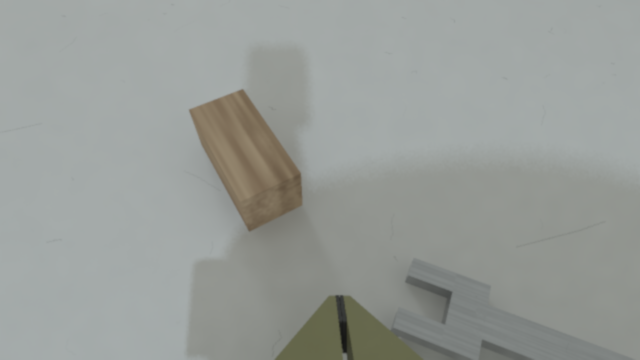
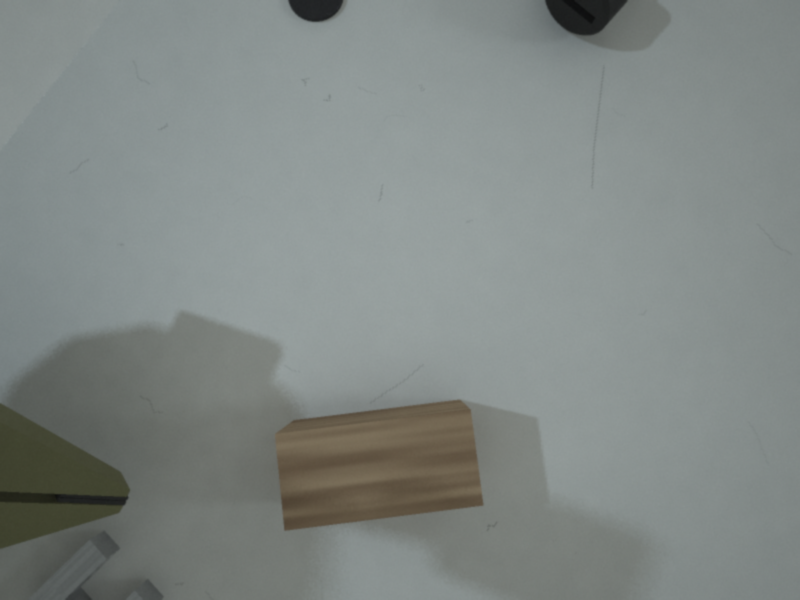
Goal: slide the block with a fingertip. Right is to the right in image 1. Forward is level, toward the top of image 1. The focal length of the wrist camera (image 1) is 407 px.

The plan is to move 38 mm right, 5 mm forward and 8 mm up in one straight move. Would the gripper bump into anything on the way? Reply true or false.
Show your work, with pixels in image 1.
Path of the gripper's tip: (339, 309) to (433, 291)
Height above the table: 15 mm to 23 mm
Nothing is in the way.
Answer: false

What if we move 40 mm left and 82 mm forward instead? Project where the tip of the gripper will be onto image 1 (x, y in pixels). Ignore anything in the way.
(260, 153)
